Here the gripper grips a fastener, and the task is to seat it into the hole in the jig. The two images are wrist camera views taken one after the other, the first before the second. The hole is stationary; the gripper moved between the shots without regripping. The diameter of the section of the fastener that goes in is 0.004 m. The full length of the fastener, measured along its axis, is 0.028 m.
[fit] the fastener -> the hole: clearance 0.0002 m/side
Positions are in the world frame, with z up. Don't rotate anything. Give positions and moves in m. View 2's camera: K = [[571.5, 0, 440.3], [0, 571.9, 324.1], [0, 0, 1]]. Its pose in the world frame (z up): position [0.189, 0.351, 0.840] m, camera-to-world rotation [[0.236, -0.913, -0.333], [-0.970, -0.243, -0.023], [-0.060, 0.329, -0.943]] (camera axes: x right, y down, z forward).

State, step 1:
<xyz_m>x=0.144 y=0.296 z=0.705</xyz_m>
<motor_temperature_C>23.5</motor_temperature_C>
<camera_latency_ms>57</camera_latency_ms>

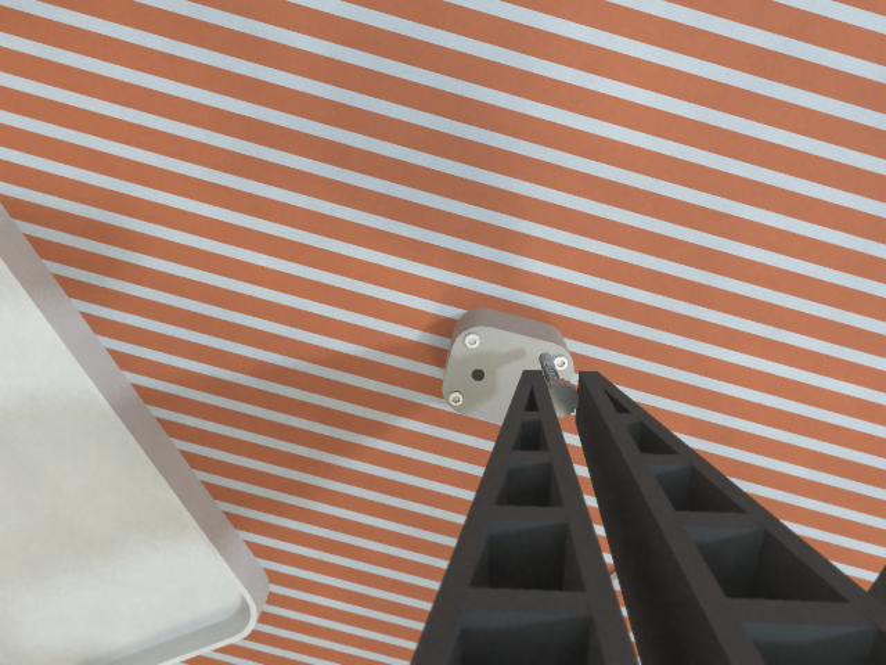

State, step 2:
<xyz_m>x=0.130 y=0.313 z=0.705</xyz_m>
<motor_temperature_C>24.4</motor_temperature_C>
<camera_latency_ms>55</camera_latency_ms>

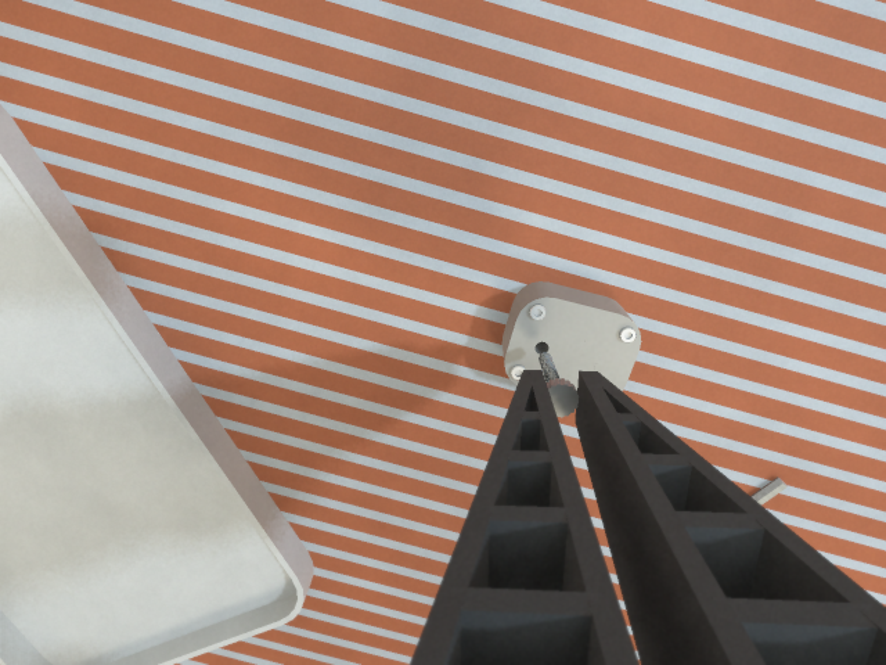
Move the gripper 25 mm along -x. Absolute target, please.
x=0.105 y=0.313 z=0.705
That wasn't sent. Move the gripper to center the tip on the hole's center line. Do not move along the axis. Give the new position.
x=0.129 y=0.313 z=0.705
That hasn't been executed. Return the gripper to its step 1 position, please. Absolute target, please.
x=0.144 y=0.296 z=0.705
